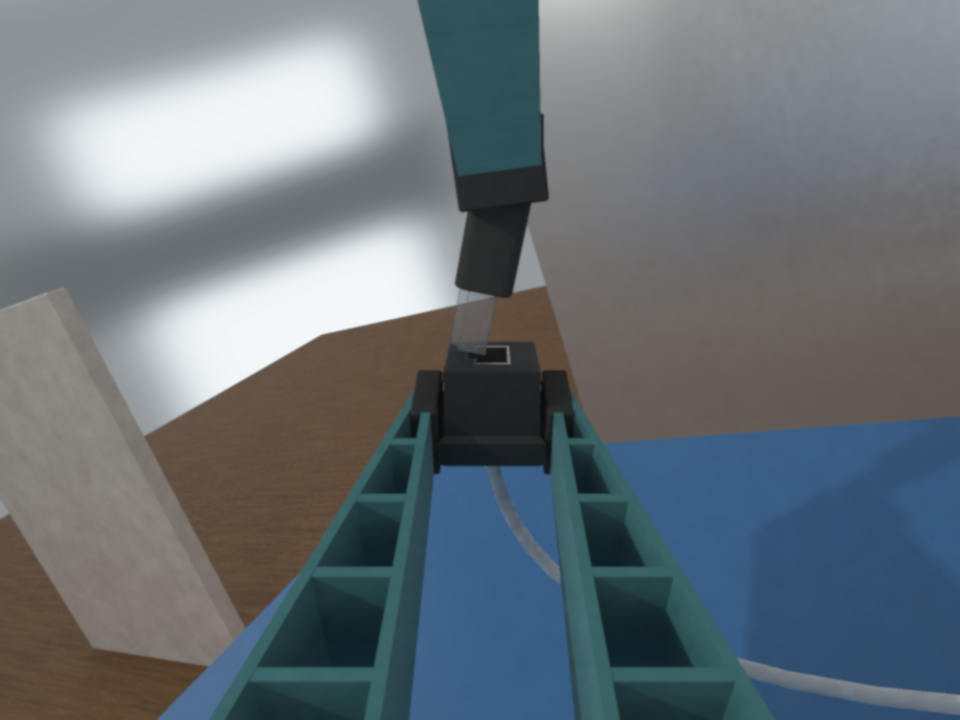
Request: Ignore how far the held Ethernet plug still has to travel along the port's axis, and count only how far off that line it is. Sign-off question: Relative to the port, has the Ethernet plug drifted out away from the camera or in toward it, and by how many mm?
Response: Out away from the camera, 3.2 mm
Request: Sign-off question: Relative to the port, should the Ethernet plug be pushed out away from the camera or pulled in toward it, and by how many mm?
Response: In toward the camera, 3.2 mm
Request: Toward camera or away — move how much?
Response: 3.2 mm toward the camera.
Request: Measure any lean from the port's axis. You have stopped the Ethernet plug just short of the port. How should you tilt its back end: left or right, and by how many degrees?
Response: Left, 11°
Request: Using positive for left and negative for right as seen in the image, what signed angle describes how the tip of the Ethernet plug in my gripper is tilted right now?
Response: 11°
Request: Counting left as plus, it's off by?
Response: 4.8 mm
